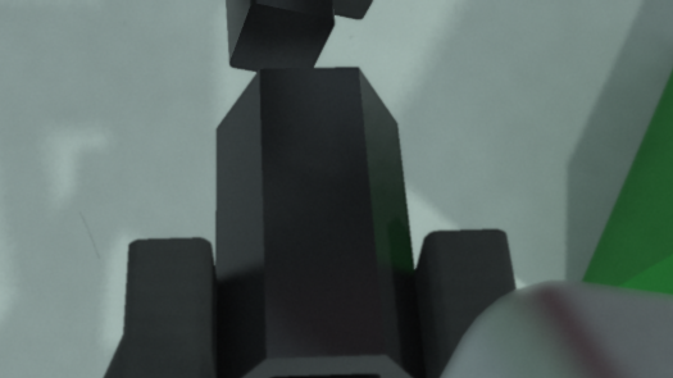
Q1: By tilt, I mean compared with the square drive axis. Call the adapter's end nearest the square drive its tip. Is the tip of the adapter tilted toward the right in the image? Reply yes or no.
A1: yes

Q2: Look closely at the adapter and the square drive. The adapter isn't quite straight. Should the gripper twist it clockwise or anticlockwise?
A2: clockwise

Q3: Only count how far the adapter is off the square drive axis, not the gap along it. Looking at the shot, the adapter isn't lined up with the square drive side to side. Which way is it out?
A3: Right

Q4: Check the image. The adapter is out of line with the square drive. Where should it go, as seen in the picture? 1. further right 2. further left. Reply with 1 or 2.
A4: 2

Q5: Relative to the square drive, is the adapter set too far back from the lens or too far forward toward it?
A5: Too far back from the lens, 4 mm.

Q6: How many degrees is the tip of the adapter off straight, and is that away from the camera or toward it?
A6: 2°, away from the camera
